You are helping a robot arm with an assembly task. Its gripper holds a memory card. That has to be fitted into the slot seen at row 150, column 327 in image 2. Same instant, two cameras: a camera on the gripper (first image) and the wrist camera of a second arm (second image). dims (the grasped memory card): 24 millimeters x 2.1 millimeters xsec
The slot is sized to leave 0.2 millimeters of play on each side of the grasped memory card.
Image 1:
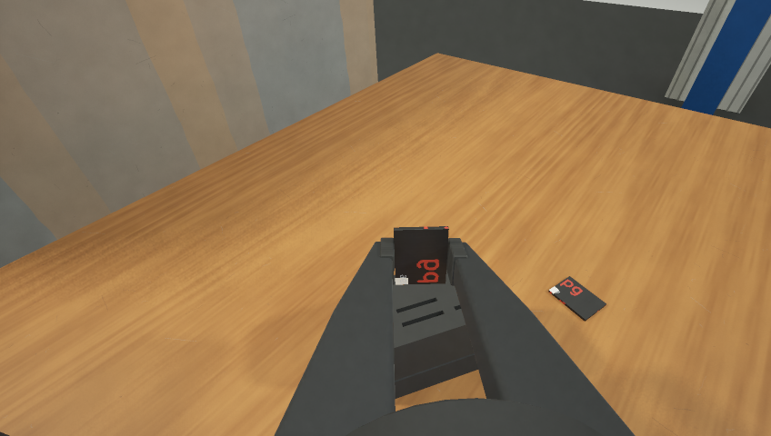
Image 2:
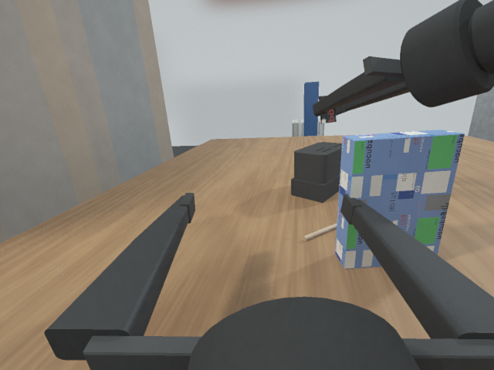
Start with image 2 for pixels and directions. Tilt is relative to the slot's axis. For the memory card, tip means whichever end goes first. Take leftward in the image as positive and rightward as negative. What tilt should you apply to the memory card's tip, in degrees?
7°
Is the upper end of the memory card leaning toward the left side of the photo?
Yes
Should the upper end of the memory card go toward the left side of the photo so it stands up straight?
No
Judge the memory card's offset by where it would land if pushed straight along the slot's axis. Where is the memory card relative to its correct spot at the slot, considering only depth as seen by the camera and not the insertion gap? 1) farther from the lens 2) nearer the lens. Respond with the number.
2
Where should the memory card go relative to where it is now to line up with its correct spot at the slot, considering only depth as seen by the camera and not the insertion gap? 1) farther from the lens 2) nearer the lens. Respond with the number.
1
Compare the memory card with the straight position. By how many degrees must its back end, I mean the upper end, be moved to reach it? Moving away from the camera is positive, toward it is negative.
-7°
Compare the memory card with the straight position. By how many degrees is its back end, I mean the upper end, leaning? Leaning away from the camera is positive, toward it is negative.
+7°
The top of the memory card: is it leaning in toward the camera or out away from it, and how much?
Out away from the camera, 7 degrees
